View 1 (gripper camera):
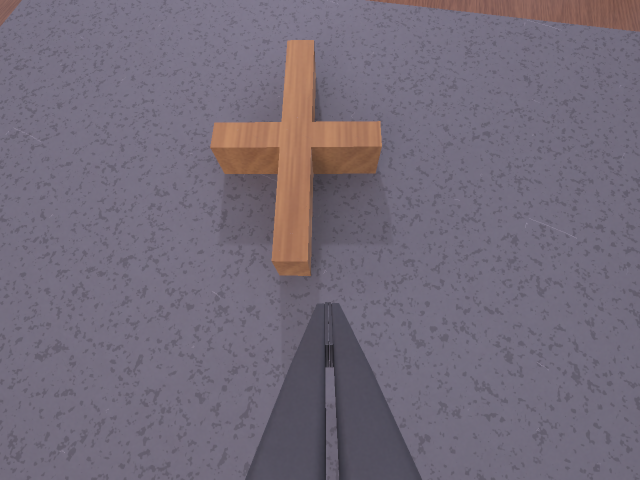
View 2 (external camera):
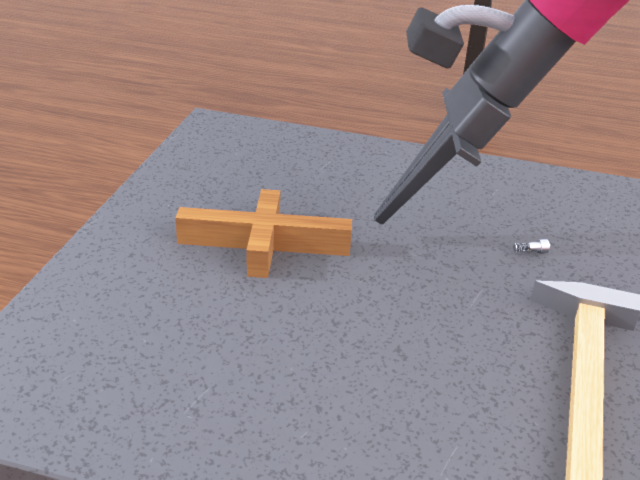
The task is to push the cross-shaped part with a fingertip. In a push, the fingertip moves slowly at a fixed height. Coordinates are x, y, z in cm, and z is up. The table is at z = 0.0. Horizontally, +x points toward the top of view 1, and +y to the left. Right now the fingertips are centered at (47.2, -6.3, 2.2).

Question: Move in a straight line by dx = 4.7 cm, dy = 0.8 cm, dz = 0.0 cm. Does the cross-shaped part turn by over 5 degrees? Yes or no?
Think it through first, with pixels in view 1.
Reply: The push goes from (328, 310) to (311, 221).
In view 1, it goes mostly up.
The center of mass is at (298, 149). Projected to the push's height, it's at (296, 140).
The push's line passes through the center of mass.
Pushing up, through the center of mass, slides it with almost no turn.
Answer: No

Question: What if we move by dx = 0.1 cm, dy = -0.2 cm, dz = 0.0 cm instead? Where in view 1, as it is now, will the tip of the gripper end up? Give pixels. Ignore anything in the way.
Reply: (331, 308)

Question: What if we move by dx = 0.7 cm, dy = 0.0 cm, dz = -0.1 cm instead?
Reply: (328, 296)
